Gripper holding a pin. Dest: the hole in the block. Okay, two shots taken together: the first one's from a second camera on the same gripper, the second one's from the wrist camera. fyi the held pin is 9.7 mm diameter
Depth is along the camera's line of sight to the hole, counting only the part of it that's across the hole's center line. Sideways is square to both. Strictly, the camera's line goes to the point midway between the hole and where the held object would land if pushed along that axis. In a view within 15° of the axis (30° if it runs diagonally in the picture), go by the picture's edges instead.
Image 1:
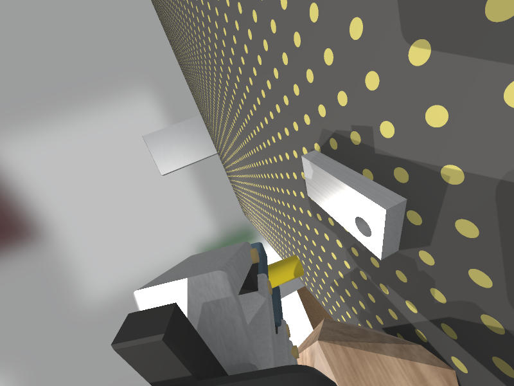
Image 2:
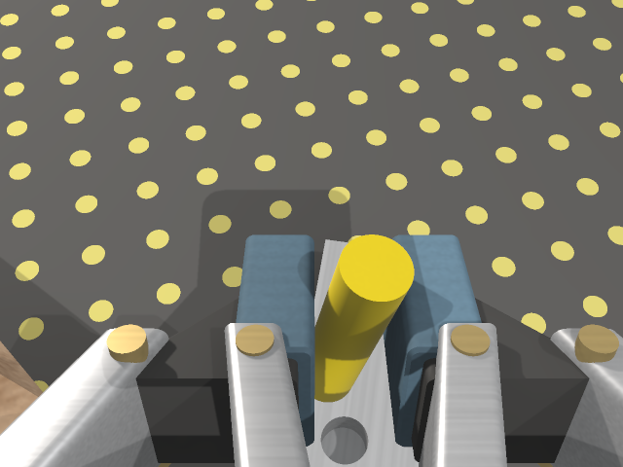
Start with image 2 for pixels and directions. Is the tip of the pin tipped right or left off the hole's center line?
left

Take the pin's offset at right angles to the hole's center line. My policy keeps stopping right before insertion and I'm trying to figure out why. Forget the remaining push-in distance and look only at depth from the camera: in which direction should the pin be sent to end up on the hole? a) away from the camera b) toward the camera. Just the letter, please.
b

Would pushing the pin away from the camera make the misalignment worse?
Yes

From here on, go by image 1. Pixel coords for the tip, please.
(298, 265)

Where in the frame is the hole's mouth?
(362, 226)

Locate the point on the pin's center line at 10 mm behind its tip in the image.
(278, 273)

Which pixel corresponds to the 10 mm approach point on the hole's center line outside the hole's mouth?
(344, 236)

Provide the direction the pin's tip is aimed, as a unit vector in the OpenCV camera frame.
[0.93, -0.28, 0.22]

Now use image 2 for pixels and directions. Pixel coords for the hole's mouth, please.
(344, 440)

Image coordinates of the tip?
(326, 375)

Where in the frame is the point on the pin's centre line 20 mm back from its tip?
(347, 330)

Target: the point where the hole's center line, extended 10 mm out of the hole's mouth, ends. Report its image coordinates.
(346, 426)

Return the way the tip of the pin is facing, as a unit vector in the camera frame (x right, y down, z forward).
[-0.14, 0.53, 0.84]

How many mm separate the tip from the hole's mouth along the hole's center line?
35 mm

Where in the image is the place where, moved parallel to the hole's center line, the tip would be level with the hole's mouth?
(323, 431)

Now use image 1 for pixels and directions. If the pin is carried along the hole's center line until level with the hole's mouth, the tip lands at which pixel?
(361, 232)
